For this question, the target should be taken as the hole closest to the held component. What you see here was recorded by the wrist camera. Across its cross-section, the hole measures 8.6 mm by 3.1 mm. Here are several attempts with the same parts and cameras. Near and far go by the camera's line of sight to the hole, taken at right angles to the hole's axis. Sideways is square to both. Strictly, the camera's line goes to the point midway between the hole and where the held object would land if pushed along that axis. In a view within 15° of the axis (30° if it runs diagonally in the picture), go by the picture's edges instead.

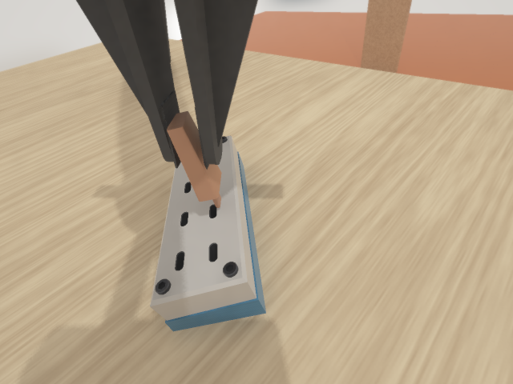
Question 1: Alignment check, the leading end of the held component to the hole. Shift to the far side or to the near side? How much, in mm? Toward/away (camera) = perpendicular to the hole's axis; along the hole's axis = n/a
Near side, 1.1 mm
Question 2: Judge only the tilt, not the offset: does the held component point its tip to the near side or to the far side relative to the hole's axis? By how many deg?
0 degrees
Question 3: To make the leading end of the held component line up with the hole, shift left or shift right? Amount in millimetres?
Left, 4.3 mm
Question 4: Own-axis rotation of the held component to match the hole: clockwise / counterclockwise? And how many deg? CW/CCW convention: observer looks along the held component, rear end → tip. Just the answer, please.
Counterclockwise, 6 degrees
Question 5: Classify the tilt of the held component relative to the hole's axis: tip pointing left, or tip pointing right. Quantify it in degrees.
0 degrees
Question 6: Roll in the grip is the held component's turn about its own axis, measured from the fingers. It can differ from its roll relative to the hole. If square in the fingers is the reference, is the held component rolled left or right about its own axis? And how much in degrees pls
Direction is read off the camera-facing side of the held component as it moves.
Right, 7 degrees
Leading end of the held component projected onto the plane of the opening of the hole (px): (220, 205)

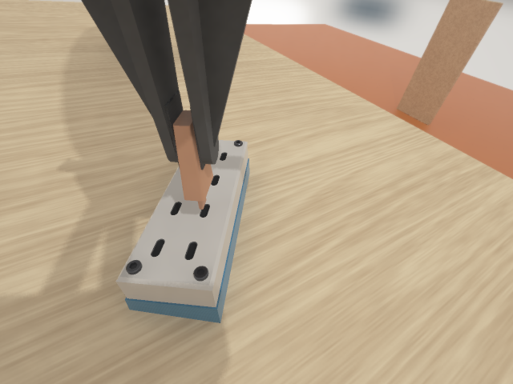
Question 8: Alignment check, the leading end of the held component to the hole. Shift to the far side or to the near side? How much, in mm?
Near side, 0.2 mm
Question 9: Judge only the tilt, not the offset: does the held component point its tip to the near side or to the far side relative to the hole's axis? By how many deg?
0 degrees
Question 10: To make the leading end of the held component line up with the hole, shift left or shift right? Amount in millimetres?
Right, 0.4 mm
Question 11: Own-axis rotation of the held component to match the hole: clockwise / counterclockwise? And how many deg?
0 degrees
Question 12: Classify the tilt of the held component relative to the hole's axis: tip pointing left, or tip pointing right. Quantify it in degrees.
0 degrees
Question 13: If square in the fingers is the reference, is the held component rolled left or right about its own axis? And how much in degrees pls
0 degrees
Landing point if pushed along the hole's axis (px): (204, 210)

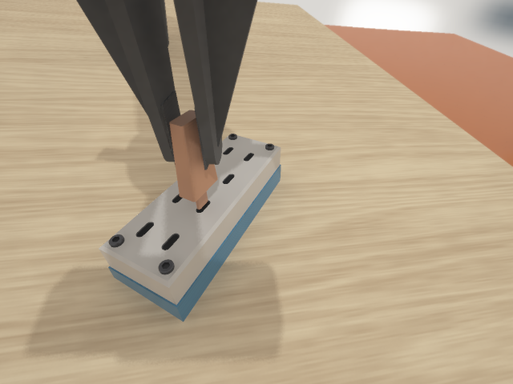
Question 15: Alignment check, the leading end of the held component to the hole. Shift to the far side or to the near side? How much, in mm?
Far side, 0.1 mm
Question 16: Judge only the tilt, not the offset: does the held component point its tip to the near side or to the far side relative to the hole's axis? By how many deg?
0 degrees
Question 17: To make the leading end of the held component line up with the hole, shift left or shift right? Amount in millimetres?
Right, 0.1 mm
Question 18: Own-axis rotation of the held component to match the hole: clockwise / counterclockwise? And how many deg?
0 degrees
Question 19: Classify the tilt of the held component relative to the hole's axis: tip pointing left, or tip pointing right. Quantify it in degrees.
0 degrees
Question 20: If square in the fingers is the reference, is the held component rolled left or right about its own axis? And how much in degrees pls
Left, 21 degrees
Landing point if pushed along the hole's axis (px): (203, 206)

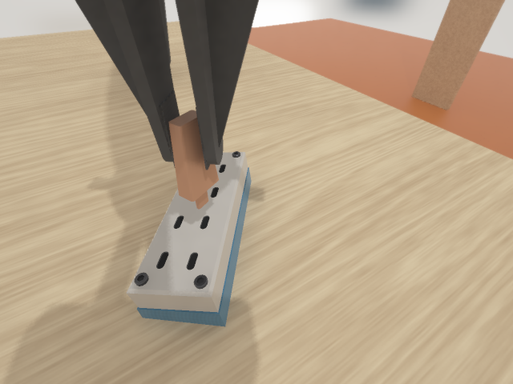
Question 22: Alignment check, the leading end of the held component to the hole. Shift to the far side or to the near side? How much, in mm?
Far side, 3.6 mm
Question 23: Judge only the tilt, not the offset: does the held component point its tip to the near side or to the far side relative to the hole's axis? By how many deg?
Far side, 3 degrees
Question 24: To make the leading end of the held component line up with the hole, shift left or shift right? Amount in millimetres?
Left, 1.9 mm
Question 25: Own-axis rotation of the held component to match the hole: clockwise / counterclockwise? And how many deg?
Counterclockwise, 27 degrees
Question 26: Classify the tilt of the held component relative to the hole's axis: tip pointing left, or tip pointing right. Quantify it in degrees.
Left, 5 degrees
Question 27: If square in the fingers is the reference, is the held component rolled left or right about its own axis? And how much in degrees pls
Left, 27 degrees
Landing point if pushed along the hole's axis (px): (210, 225)
